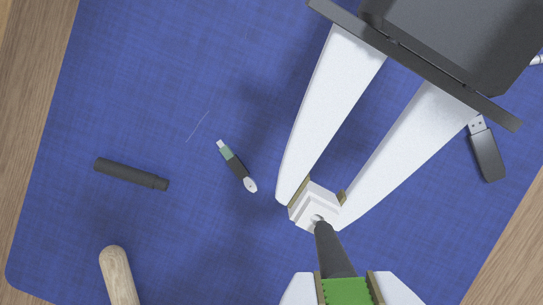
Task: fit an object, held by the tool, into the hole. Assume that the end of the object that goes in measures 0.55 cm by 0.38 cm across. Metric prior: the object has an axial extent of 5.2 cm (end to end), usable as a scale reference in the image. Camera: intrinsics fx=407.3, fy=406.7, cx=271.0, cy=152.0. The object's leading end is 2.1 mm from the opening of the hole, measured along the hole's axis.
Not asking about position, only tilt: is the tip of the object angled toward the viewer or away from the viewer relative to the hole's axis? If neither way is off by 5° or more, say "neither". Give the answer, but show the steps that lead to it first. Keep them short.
If it were straight, the object would be seen about 28° from end-on
It's seen about 35° from end-on
Its rear end leans 35 - 28 = 7° away from the viewer, so its tip points toward the viewer
Final answer: Toward

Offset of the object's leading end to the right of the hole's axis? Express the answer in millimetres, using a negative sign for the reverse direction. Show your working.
Tip at (321, 223), hole at (317, 220)
Gap along the axis ≈ 2.1 mm
Pushed straight in, it lands at (320, 221)
Its miss has a component of 2.5 px to the right
Scale that way ≈ 2.33 px/mm
Offset = 2.5 / 2.33 = 1.1 mm
Final answer: 1.1

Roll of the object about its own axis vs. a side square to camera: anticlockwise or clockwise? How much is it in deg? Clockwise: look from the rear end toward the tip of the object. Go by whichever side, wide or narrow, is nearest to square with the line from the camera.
17° clockwise

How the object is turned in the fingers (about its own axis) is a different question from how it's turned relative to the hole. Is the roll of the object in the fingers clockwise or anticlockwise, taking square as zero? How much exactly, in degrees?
0°

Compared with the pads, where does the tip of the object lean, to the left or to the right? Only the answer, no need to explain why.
Left

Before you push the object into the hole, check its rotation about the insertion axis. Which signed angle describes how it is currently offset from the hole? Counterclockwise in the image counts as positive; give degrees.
+31°

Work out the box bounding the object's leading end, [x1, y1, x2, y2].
[315, 220, 326, 227]

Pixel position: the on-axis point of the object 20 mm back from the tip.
(330, 252)

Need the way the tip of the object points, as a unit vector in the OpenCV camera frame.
[-0.07, -0.39, 0.92]

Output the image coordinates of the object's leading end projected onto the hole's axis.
(318, 222)

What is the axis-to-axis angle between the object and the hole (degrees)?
7
